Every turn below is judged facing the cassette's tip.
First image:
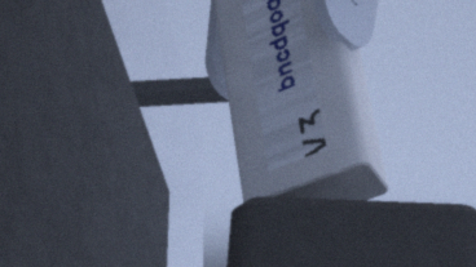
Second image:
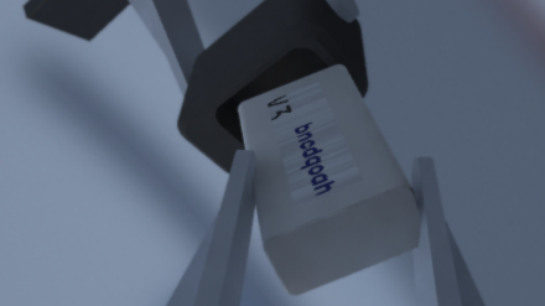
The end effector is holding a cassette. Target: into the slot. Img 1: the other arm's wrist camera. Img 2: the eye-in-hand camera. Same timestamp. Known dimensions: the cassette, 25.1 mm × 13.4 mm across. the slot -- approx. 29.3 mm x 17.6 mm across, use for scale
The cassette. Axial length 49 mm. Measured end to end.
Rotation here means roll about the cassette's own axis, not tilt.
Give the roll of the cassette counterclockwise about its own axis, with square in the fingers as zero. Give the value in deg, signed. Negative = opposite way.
-20
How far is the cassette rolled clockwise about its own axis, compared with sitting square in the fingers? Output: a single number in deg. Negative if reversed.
20
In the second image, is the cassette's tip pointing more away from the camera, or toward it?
away
